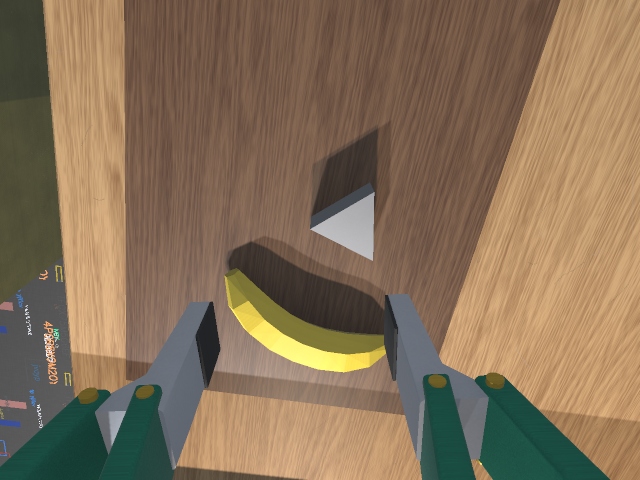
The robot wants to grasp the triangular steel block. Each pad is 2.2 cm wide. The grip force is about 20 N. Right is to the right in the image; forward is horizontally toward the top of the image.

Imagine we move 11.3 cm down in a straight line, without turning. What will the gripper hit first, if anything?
The triangular steel block
